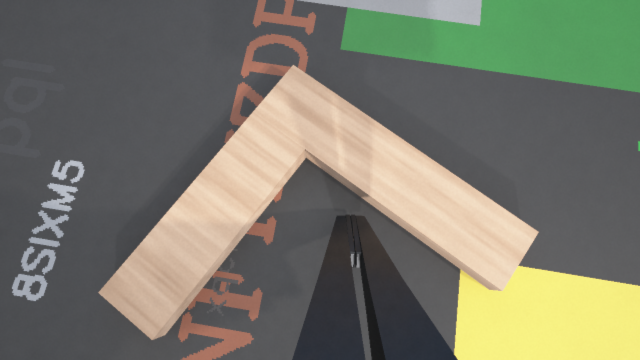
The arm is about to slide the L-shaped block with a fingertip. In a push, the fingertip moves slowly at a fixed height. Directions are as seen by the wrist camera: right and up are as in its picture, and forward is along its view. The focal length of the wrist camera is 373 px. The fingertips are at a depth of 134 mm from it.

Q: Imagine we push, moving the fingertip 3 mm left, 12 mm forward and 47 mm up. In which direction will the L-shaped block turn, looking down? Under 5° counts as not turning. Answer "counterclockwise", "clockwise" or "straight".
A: counterclockwise

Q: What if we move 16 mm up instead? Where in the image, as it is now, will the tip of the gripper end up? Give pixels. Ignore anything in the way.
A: [350, 176]
